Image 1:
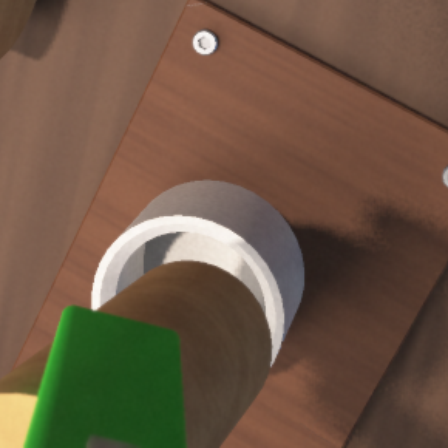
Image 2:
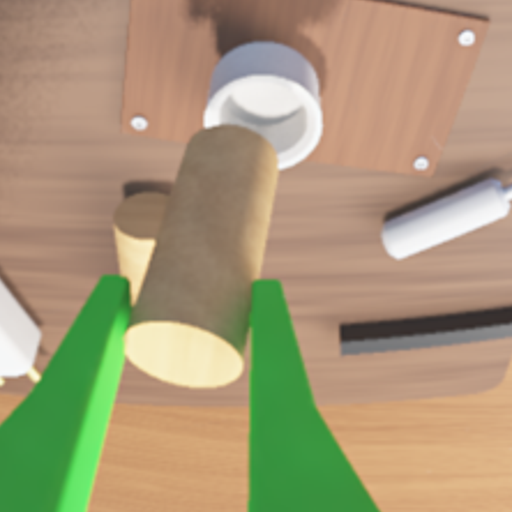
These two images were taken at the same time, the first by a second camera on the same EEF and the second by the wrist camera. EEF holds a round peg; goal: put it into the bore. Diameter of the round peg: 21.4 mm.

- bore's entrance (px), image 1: (186, 311)
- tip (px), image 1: (192, 342)
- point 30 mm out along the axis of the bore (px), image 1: (121, 410)
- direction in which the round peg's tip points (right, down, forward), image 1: [0.27, -0.02, 0.96]
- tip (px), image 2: (231, 160)
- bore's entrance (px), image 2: (263, 125)
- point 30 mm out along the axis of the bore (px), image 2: (260, 205)
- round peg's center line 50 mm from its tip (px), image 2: (183, 348)
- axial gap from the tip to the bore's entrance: 20.1 mm
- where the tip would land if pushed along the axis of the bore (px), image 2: (236, 109)
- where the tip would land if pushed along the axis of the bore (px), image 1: (228, 282)
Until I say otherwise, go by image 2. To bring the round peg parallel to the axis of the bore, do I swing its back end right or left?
right
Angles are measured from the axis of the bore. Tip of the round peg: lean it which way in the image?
Left
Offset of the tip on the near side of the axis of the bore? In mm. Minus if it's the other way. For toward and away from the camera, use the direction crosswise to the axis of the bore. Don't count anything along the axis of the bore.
4.4
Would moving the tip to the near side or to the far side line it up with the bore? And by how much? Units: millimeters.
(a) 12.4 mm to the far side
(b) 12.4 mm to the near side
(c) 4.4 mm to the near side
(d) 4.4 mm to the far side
d
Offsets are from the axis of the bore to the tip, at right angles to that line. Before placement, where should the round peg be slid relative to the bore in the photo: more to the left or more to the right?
It should be slid more to the right.
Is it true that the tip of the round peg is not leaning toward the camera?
No
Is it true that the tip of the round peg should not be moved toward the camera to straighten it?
Yes
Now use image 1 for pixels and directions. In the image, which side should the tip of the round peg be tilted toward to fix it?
Left
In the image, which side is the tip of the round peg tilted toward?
Right
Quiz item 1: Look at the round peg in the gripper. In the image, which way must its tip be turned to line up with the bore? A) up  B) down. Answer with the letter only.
A
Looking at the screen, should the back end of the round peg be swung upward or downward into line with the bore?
downward
